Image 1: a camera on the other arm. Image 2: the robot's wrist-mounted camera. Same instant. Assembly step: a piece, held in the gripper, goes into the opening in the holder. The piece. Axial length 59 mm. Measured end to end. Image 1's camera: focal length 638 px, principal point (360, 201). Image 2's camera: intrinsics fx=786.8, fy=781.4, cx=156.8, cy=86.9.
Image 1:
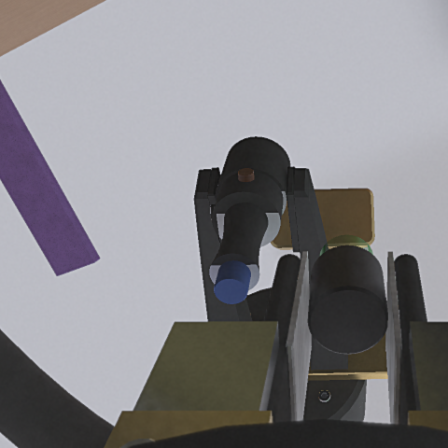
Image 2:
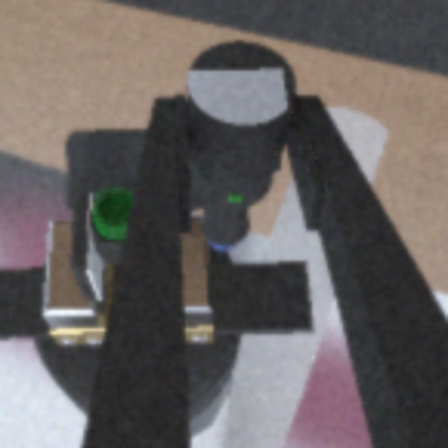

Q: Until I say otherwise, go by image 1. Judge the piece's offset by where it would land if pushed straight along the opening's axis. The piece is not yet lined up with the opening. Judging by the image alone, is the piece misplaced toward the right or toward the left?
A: Toward the left

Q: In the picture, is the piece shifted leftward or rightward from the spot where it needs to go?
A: It's shifted leftward.

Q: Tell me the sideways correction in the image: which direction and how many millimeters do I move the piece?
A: Right, 23.8 mm

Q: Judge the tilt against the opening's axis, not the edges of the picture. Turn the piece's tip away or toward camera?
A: toward

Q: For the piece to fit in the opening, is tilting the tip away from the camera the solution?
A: No

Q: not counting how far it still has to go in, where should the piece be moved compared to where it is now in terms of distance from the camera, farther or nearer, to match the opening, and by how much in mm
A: nearer, 12.7 mm

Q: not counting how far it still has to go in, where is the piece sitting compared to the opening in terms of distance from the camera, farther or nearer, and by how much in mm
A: farther, 12.7 mm
